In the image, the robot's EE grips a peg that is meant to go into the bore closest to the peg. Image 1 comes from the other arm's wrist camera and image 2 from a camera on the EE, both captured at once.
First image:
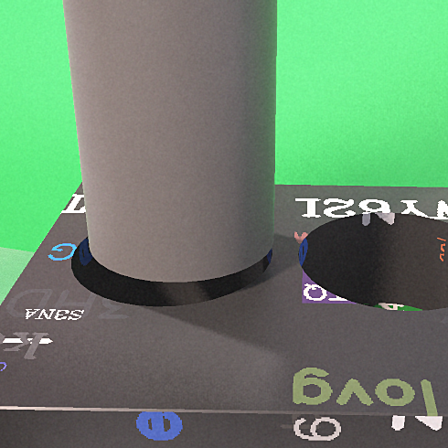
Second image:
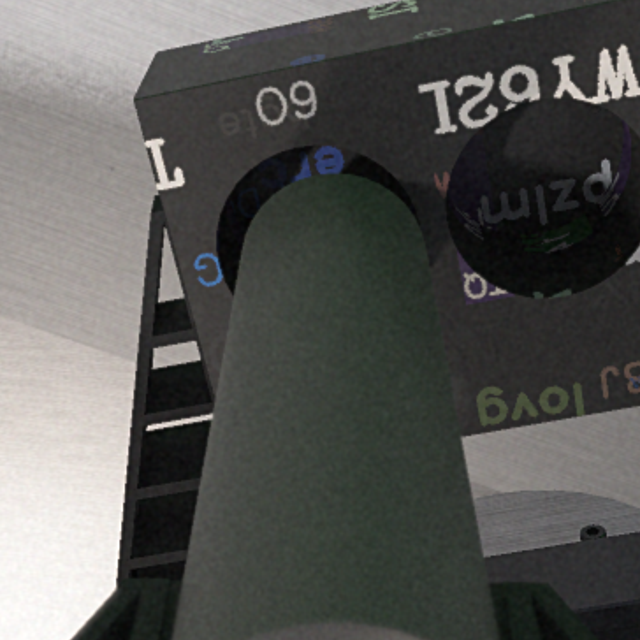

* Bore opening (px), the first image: [173, 252]
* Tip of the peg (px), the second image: [334, 263]

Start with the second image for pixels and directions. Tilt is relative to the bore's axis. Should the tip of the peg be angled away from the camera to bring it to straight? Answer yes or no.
no

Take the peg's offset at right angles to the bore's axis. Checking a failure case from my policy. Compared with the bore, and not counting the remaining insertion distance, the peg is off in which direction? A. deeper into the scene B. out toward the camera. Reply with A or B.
A

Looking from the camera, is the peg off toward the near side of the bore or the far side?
Far side
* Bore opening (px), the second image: [318, 245]
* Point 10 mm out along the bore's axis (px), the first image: [168, 189]
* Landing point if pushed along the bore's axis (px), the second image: [334, 255]
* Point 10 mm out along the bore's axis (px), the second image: [317, 272]
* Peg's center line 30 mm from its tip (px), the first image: [173, 17]
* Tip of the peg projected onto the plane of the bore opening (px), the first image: [184, 258]

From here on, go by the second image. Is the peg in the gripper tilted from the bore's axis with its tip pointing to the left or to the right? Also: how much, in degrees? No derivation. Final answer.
0 degrees

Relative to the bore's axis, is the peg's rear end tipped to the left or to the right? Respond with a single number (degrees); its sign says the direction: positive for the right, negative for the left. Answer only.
0
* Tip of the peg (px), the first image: [183, 237]
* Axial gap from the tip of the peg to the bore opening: 3.4 mm
